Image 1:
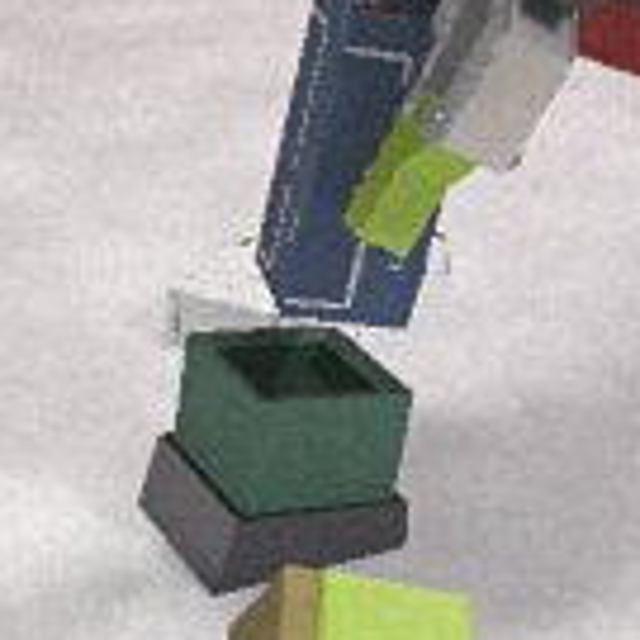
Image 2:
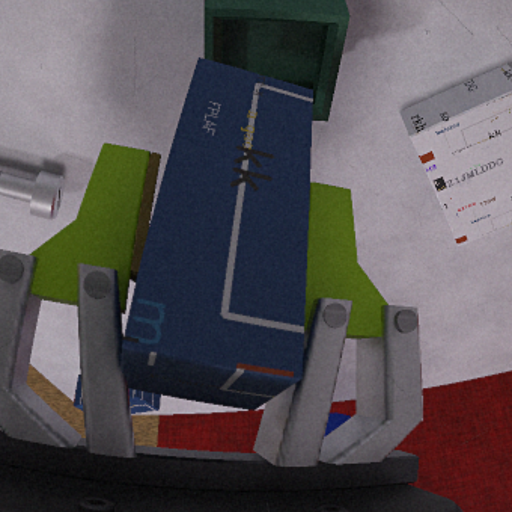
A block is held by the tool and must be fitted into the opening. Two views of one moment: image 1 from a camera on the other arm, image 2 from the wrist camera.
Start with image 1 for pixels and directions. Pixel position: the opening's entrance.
(298, 361)
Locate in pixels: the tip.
(328, 294)
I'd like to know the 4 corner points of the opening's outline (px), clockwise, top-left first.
(214, 339), (325, 332), (385, 384), (269, 392)
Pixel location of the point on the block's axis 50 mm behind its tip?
(390, 52)
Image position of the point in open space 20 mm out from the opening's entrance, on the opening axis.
(313, 268)
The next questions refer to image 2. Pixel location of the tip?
(241, 113)
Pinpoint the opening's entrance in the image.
(271, 69)
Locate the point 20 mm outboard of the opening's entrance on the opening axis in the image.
(273, 122)
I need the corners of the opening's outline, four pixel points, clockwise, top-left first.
(221, 23), (329, 29), (315, 109), (221, 105)
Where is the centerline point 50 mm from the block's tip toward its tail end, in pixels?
(207, 323)
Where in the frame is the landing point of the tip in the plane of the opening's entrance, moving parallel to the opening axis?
(243, 67)
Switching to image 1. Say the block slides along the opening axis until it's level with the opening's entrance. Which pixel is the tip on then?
(315, 376)
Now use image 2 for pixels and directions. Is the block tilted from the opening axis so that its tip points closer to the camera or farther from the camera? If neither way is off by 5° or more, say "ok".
ok
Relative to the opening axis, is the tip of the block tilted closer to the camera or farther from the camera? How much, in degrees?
Closer, 1°
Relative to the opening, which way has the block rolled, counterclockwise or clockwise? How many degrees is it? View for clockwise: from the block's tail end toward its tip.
Clockwise, 13°
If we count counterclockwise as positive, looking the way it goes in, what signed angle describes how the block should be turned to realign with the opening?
13°
